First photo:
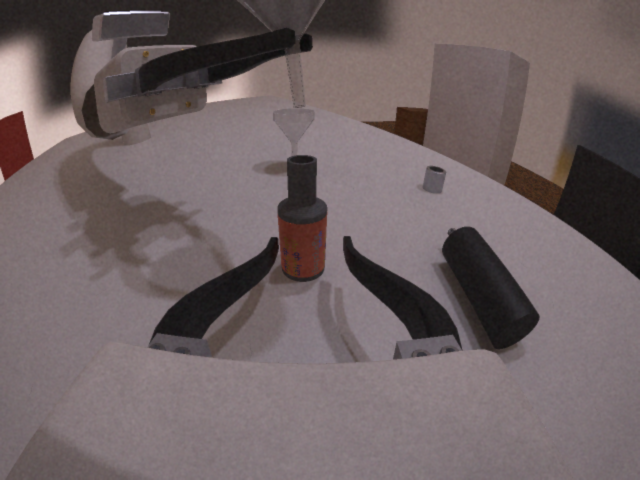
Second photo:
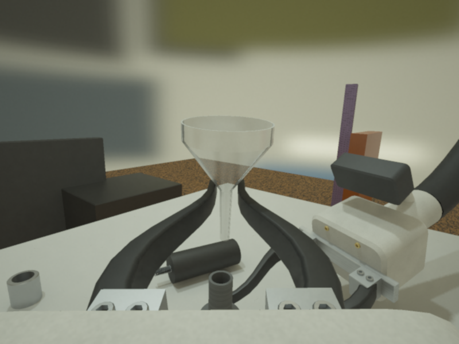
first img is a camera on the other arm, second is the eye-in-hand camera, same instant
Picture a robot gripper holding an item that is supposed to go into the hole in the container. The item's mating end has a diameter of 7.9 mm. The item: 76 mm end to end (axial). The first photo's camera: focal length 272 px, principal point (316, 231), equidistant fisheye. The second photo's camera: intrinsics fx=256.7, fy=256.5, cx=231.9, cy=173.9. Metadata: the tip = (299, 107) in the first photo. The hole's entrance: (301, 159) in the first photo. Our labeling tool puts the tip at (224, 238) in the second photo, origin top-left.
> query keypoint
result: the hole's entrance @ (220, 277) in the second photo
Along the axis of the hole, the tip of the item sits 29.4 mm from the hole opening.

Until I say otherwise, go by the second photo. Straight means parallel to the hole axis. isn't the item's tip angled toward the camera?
no
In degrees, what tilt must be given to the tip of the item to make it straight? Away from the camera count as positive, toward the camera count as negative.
-8°
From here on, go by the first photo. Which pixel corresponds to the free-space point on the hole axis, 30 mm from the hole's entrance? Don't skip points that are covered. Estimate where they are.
(301, 105)
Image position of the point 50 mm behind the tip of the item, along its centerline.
(288, 15)
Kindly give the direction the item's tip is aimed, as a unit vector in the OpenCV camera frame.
[0.11, 0.86, 0.50]
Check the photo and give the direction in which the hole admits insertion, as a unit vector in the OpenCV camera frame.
[-0.02, 0.83, 0.55]
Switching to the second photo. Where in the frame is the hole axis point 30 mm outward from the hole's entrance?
(221, 237)
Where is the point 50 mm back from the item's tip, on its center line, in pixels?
(226, 166)
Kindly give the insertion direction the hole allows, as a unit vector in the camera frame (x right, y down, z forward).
[-0.03, 0.97, 0.22]
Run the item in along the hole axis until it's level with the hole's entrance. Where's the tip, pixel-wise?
(223, 277)
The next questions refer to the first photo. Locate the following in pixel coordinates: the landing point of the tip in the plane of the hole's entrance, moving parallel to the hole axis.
(300, 160)
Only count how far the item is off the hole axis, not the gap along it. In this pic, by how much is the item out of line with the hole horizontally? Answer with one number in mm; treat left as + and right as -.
+1.0 mm
